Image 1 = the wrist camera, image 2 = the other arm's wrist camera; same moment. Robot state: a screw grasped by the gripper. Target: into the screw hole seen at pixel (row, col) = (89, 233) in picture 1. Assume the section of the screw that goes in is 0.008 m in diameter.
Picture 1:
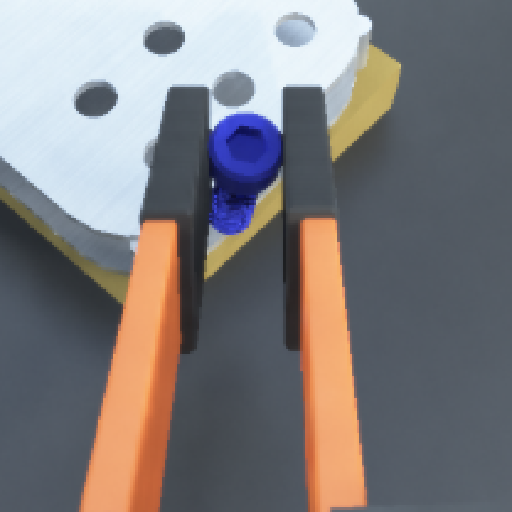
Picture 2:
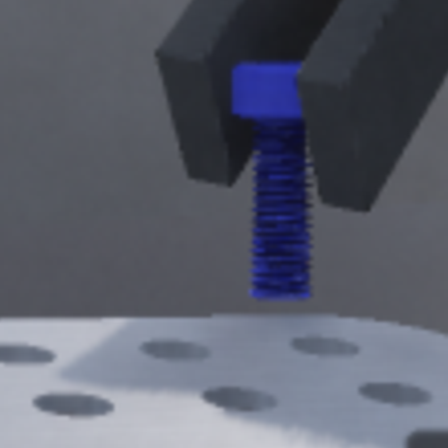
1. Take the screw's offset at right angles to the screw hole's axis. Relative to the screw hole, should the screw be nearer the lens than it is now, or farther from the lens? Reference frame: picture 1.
Farther
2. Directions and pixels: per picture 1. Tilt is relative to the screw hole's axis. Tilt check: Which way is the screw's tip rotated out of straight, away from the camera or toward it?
The tip is rotated 4° away from the camera.
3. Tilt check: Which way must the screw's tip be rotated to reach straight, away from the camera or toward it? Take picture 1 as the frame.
The tip must be rotated 4° toward the camera.
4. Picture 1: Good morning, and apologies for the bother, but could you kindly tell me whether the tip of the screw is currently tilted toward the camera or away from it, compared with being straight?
Away
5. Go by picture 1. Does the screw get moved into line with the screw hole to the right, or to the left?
right
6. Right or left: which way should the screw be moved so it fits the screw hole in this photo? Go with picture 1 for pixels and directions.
right
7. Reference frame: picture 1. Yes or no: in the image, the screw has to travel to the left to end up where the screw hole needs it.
No
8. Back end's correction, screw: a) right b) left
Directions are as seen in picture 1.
b
